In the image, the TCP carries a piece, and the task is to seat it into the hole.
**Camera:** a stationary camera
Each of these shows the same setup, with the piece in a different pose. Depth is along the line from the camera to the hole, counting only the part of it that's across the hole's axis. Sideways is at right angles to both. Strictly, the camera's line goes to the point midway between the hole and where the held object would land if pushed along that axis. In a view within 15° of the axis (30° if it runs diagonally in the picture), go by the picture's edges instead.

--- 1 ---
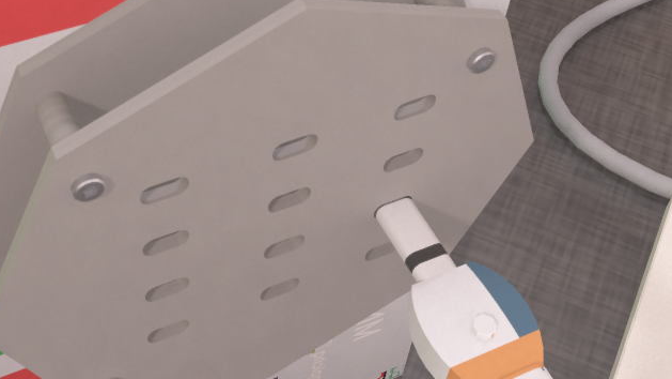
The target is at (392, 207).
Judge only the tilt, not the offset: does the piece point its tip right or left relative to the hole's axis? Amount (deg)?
0°

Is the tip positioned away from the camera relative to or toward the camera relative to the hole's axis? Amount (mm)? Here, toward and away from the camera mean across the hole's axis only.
0.0 mm

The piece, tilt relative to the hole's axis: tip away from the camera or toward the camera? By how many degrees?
0°

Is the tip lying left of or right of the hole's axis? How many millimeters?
0.0 mm
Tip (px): (393, 207)

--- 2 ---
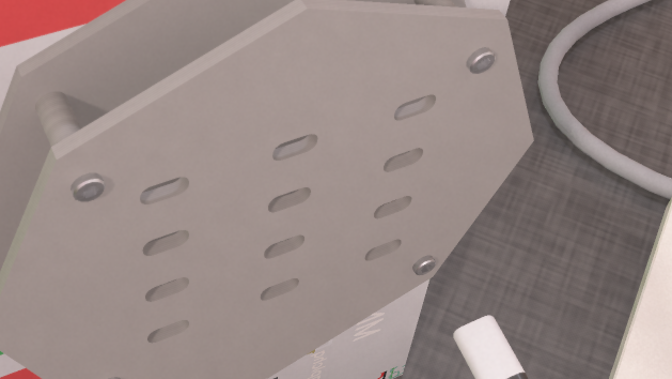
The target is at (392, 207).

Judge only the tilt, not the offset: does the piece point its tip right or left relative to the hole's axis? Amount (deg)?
4° right

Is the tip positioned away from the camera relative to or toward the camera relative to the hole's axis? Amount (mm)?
2.8 mm toward
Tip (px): (472, 326)

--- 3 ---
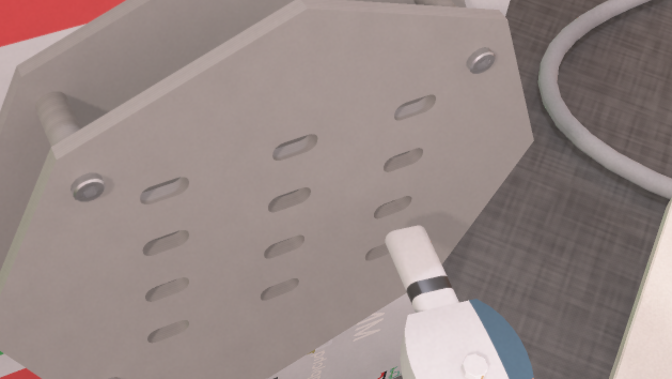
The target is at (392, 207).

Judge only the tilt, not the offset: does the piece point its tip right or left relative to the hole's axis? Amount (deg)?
8° right

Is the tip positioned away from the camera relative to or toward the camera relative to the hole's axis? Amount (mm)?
3.2 mm toward

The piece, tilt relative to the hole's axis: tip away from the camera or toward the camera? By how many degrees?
5° away

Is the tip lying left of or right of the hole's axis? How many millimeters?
0.9 mm left
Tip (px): (404, 234)

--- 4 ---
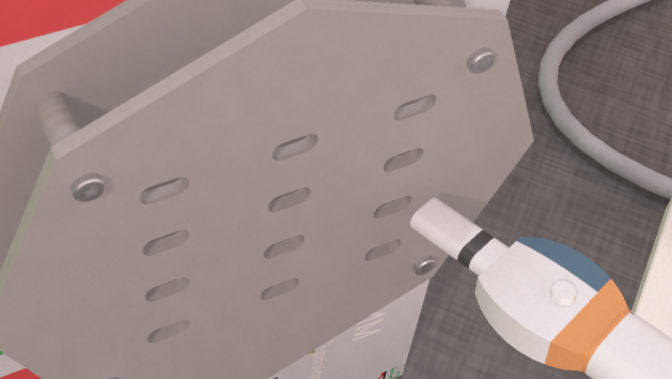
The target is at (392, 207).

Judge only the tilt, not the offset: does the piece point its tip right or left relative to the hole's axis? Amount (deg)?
20° left

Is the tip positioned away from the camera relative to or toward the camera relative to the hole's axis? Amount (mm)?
0.1 mm toward

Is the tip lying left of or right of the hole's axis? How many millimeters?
4.1 mm right
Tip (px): (422, 211)

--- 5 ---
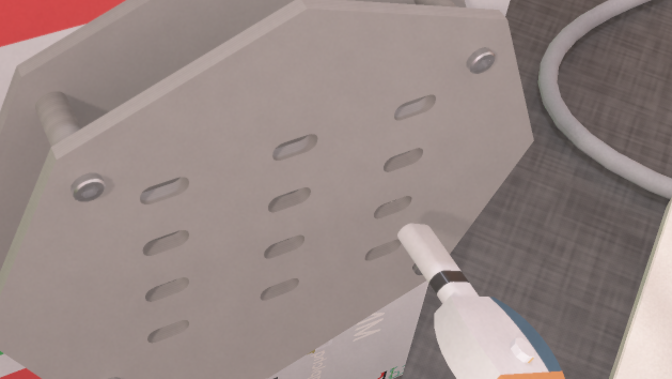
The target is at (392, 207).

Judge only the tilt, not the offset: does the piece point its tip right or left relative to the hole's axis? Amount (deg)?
1° left

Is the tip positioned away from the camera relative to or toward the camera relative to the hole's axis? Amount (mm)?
1.7 mm toward

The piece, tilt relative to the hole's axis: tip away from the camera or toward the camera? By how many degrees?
1° away

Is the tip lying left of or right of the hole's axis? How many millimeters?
0.7 mm right
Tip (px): (413, 231)

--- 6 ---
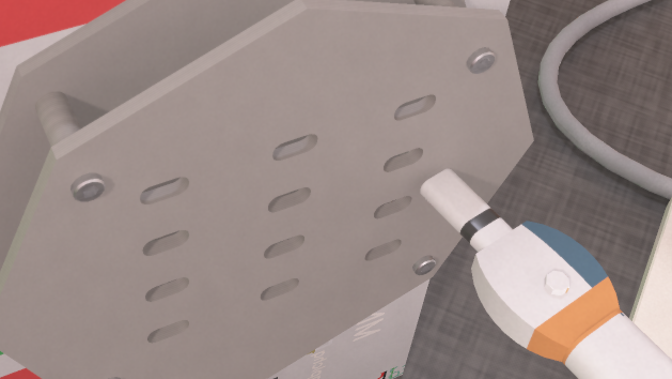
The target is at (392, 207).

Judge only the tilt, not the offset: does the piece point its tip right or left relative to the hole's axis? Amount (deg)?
10° left

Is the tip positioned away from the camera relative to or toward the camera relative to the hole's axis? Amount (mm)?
1.0 mm toward

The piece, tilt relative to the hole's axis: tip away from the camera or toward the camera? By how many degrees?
5° toward

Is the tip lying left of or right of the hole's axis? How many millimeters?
9.0 mm right
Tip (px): (435, 180)

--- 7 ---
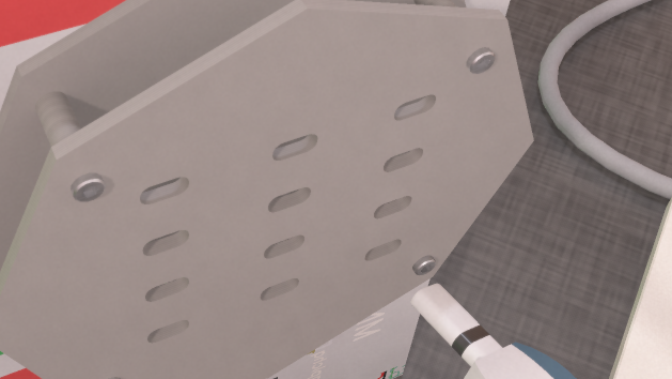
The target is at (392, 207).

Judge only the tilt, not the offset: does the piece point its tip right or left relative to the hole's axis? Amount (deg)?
11° left

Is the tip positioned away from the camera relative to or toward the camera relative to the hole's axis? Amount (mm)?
8.5 mm away

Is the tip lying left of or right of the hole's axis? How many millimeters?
3.6 mm left
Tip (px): (424, 293)

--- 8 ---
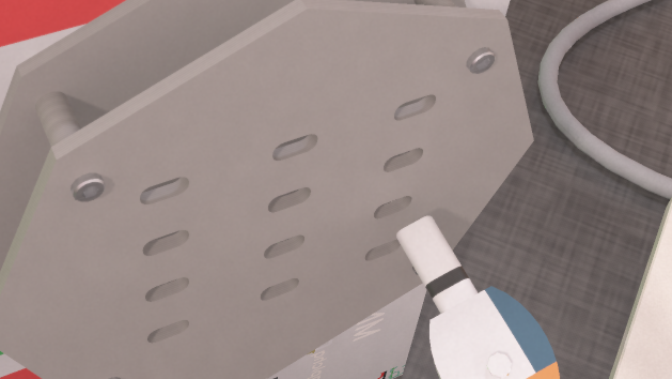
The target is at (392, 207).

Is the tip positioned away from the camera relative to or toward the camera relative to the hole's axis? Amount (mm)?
2.1 mm away

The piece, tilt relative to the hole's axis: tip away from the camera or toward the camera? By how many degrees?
10° toward

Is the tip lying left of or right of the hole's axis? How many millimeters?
1.3 mm right
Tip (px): (413, 226)
